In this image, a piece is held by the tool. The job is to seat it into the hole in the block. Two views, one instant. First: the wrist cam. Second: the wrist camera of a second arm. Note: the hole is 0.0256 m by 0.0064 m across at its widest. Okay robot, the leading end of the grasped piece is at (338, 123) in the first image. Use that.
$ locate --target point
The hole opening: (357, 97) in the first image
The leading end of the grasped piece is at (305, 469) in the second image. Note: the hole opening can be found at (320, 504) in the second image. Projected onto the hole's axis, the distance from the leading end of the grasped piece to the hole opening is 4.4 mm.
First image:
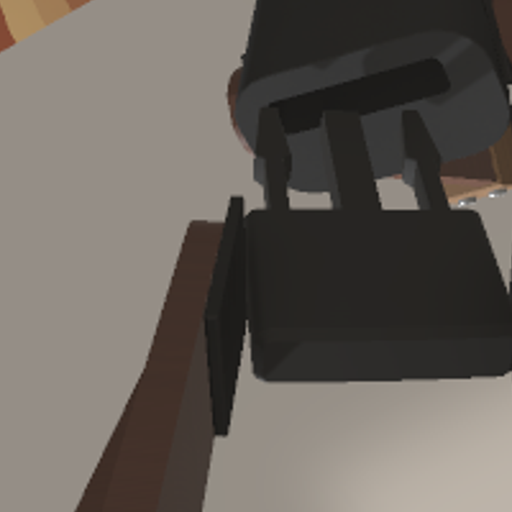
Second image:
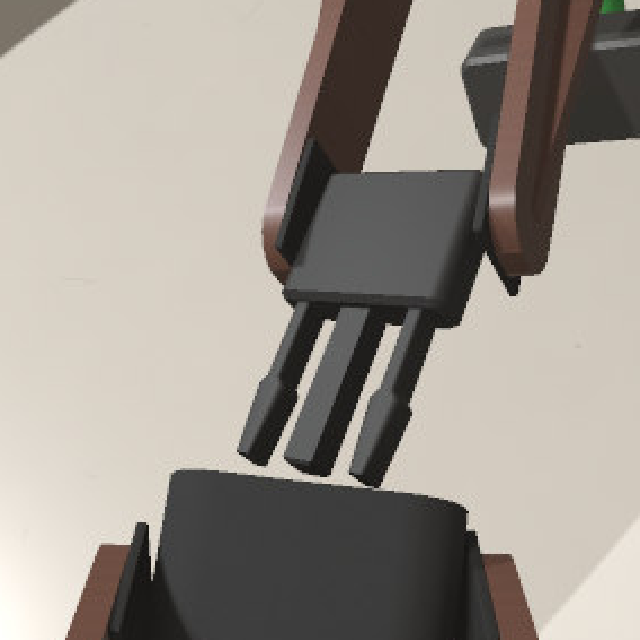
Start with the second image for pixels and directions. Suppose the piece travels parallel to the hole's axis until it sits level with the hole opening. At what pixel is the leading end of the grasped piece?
(300, 502)

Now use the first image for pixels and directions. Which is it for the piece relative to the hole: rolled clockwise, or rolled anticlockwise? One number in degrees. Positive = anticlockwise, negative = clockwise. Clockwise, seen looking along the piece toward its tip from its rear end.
-28

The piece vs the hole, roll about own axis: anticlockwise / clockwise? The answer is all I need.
clockwise

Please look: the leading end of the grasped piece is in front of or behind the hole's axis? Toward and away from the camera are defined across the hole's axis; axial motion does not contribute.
behind

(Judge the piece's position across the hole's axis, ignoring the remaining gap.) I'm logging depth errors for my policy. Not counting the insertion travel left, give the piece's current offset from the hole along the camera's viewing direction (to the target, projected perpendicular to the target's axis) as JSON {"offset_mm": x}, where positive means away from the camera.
{"offset_mm": 1.2}

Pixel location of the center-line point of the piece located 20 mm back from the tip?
(357, 211)

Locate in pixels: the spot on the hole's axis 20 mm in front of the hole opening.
(351, 199)

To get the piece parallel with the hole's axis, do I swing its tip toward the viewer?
yes

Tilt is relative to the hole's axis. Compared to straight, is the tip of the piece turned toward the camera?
No

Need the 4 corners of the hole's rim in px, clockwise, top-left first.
(263, 104), (438, 55), (453, 90), (282, 137)

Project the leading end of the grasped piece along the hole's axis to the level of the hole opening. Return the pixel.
(340, 103)

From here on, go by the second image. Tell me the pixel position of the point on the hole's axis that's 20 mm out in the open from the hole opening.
(340, 360)

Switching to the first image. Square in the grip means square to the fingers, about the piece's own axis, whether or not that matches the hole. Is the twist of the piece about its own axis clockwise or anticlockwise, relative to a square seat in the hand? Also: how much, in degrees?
5° clockwise

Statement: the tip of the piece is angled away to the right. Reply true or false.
false

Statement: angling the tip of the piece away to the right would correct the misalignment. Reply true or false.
true
